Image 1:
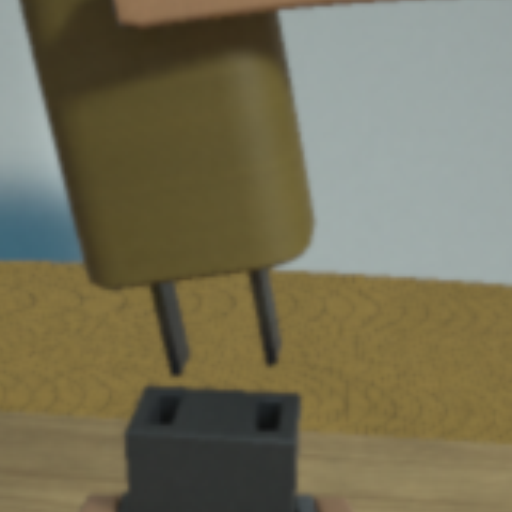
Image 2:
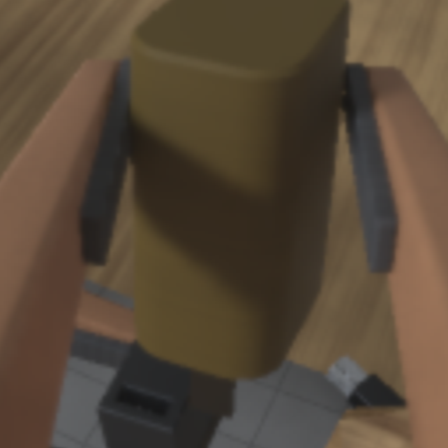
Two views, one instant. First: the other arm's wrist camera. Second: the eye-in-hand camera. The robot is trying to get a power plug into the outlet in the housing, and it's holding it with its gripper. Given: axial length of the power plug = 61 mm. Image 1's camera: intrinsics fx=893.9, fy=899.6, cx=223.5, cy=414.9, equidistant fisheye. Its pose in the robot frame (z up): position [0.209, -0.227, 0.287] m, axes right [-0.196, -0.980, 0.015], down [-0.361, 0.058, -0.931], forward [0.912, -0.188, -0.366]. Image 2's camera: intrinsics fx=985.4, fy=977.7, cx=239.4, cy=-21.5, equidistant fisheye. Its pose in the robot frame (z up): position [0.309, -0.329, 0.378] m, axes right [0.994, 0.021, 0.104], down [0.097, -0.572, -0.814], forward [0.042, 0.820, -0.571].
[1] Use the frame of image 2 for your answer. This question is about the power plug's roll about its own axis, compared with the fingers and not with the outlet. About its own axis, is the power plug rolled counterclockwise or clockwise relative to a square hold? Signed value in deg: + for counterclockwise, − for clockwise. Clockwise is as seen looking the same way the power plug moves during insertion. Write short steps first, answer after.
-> Across its tip, its midline runs from [208, 377] to [247, 389]
Square in the fingers, that would run from [206, 382] to [249, 384]
So it's rolled about 20° clockwise
=> -20

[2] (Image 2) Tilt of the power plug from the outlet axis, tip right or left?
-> left

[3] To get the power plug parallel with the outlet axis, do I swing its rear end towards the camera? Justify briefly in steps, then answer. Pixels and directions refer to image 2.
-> Tip at [227, 383]
50 mm back along its center line: [242, 94]
If it were straight, that would be at [215, 137]
The difference has a component of 46.2 px away from the camera
At about 5.49 px/mm, that's 46.2 / 5.49 = 8.4 mm
Its rear end leans asin(8.4 / 50) = 10° that way, so its tip points towards the camera
=> yes

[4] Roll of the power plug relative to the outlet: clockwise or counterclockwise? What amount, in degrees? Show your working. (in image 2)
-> Across its tip, its midline runs from [208, 377] to [247, 389]
Matched to the outlet, that would run from [207, 377] to [247, 389]
So it's rolled about 1° clockwise
=> clockwise, 1°

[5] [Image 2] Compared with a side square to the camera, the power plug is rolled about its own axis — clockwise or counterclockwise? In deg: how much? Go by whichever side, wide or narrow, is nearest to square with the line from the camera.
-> clockwise, 20°

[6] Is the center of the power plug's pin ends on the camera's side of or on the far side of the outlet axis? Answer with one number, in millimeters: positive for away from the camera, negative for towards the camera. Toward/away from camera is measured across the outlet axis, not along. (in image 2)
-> -4.9

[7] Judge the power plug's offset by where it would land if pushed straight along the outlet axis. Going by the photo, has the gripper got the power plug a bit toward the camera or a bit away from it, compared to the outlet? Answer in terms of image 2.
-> A bit toward the camera, 4.9 mm.

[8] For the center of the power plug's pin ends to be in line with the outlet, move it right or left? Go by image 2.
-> left
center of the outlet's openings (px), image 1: [215, 410]
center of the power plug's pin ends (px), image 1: [227, 362]
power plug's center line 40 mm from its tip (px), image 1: [163, 59]
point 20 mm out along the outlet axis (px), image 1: [214, 254]
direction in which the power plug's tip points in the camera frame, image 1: [0.19, 0.87, 0.46]
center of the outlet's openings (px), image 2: [160, 368]
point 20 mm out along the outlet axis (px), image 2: [149, 287]
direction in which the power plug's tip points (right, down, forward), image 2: [-0.04, 0.93, 0.38]
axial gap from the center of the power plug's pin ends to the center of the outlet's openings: 1.4 mm
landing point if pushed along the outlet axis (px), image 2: [228, 388]
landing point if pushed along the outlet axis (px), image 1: [227, 371]
